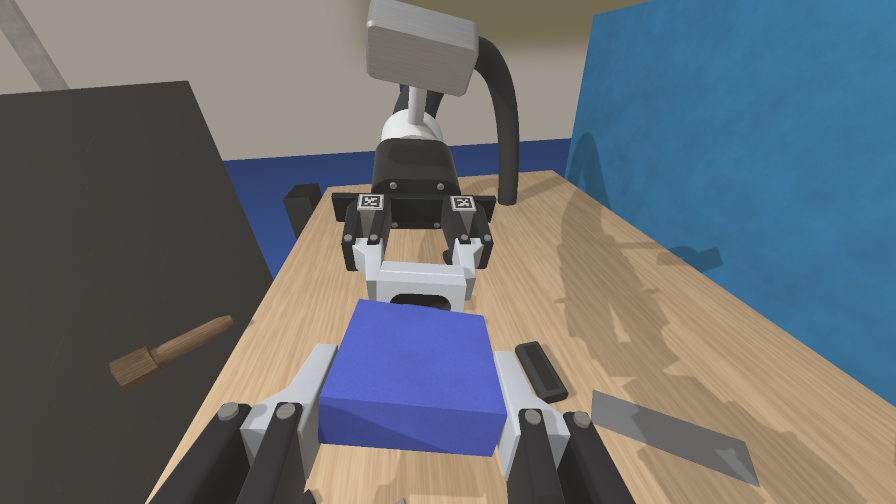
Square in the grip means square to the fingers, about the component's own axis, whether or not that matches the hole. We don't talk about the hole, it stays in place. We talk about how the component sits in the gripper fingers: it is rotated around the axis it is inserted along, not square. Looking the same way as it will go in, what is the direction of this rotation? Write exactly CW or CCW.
CW
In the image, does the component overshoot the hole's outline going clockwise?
Yes.
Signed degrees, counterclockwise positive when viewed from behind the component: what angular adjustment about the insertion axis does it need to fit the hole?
+6
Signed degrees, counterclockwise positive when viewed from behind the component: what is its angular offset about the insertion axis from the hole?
-6
